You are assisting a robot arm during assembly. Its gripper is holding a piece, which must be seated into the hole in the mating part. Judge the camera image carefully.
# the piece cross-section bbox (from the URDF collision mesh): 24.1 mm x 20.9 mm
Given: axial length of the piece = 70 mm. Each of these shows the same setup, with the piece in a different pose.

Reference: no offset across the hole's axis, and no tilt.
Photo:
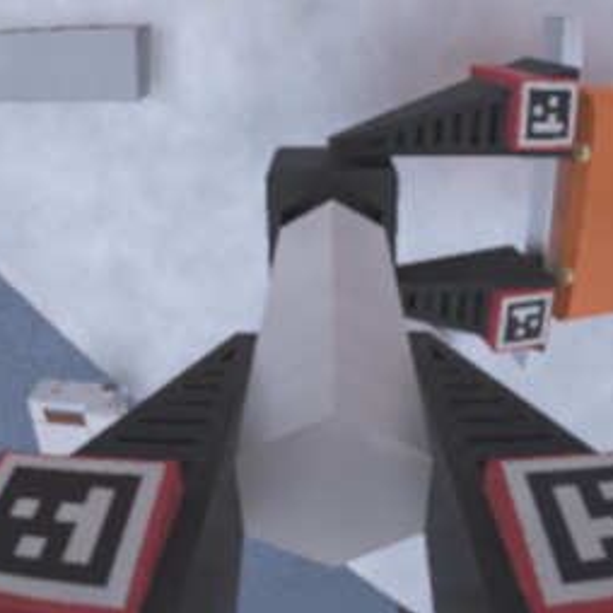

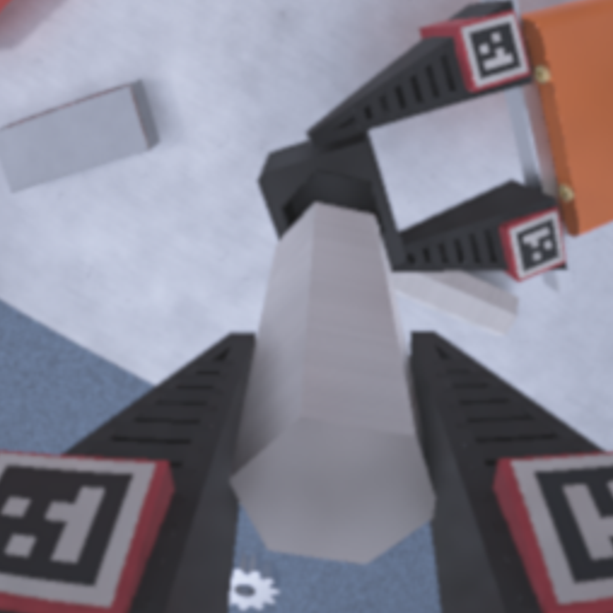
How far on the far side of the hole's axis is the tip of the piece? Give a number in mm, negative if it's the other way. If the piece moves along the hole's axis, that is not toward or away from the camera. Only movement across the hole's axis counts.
-0.3

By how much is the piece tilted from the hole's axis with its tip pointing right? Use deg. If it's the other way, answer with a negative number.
-0.1

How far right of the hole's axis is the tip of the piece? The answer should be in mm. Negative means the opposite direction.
+0.1

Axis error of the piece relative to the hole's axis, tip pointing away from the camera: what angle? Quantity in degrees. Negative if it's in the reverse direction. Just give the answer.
0.0
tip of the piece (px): (333, 256)
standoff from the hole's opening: 23.7 mm
